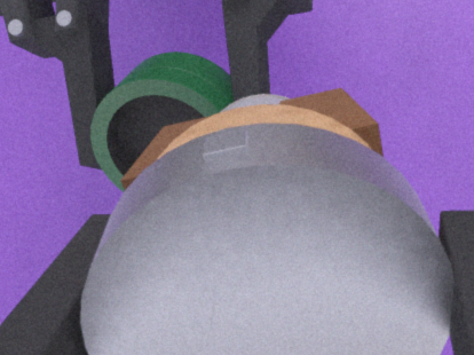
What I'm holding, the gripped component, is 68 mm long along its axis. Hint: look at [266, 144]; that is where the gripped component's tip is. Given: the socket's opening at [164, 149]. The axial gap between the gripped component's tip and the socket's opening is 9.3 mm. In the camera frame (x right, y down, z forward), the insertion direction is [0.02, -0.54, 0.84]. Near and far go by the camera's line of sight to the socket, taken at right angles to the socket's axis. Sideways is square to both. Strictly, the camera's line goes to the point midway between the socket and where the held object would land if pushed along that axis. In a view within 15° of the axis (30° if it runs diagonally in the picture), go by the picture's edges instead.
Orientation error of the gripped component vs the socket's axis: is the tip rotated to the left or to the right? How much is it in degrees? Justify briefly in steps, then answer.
Tip at [266, 144]
50 mm back along its center line: [273, 260]
If it were straight, that would be at [230, 264]
The difference has a component of 36.4 px to the right
At about 5.43 px/mm, that's 36.4 / 5.43 = 6.7 mm
Its back end leans asin(6.7 / 50) = 8° that way, so its tip points to the left
Answer: left, 8°

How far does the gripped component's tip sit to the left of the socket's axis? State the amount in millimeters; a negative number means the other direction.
-23.2

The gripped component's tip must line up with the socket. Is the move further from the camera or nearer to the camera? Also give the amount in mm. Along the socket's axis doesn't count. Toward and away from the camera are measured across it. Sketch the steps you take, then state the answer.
Tip at [266, 144], socket at [164, 149]
Gap along the axis ≈ 9.3 mm
Pushed straight in, it lands at [271, 129]
Its miss has a component of 64.4 px nearer to the camera
Scale that way ≈ 3.21 px/mm
Offset = 64.4 / 3.21 = 20.1 mm
Answer: further, 20.1 mm

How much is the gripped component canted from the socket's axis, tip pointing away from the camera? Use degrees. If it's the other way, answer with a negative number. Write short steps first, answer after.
Tip at [266, 144]
50 mm back along its center line: [273, 260]
If it were straight, that would be at [230, 264]
The difference has a component of 18.1 px nearer to the camera
At about 4.37 px/mm, that's 18.1 / 4.37 = 4.1 mm
Its back end leans asin(4.1 / 50) = 5° that way, so its tip points further from the camera
Answer: 5
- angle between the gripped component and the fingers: 9°
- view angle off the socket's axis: 32°
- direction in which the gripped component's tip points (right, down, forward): [-0.14, -0.52, 0.84]
